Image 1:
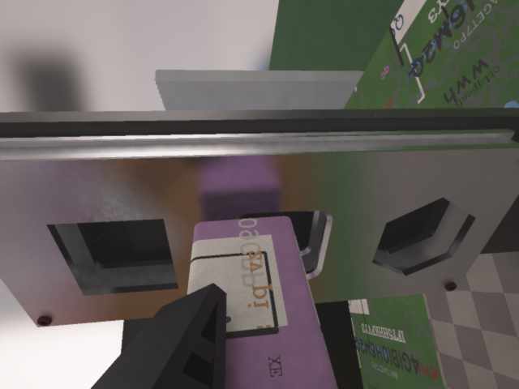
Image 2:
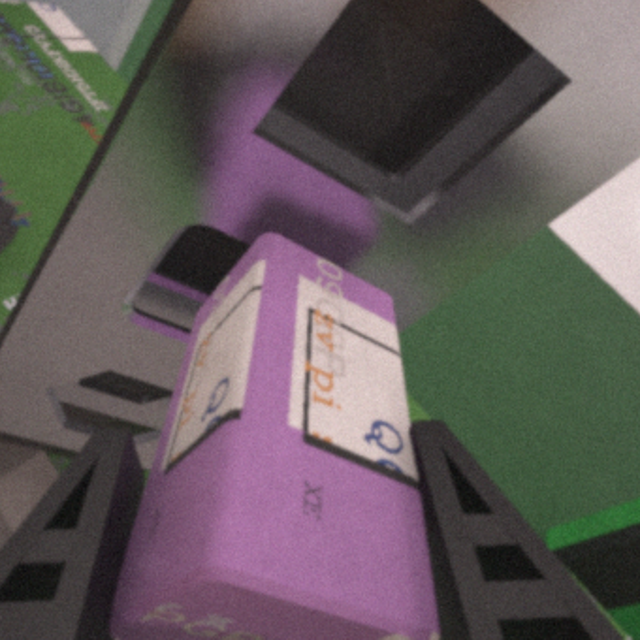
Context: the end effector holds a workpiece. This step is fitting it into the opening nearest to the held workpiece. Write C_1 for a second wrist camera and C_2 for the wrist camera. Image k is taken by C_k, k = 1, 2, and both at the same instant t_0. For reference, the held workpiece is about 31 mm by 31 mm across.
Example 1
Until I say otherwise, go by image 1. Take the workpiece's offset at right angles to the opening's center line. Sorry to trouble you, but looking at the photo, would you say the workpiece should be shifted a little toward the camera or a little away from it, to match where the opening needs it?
away
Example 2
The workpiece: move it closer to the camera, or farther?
Farther
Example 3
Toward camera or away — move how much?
11 mm away from the camera.
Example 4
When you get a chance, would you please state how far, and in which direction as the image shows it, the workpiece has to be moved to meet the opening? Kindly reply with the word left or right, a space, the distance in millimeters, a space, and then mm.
right 13 mm
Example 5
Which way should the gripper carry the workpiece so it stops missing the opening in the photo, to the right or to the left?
It should carry it to the right.
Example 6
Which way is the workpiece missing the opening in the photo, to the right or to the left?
It's missing it to the left.
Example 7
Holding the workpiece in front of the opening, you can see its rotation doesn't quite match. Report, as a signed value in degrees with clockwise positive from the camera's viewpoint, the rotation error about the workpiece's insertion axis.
-2 degrees
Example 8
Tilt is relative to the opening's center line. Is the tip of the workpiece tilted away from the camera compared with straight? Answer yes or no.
no
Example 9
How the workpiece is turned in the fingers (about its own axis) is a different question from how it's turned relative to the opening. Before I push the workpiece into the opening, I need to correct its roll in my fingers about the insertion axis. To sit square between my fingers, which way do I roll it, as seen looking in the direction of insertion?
Counterclockwise
